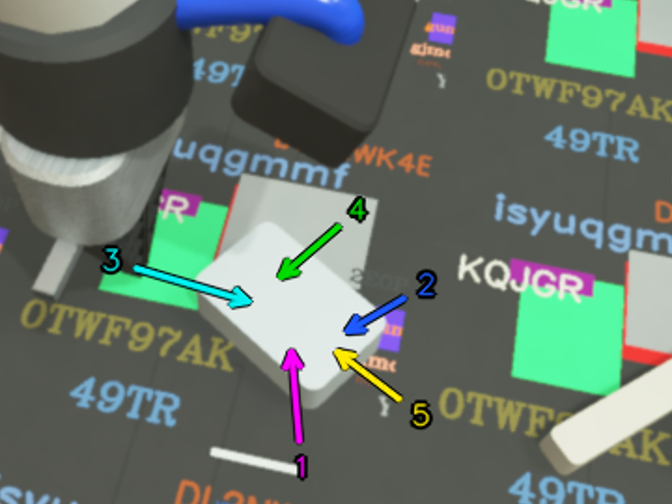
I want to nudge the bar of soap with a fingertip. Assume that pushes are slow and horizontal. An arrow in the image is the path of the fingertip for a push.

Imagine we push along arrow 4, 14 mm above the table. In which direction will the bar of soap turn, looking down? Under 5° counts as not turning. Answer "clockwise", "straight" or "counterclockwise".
counterclockwise
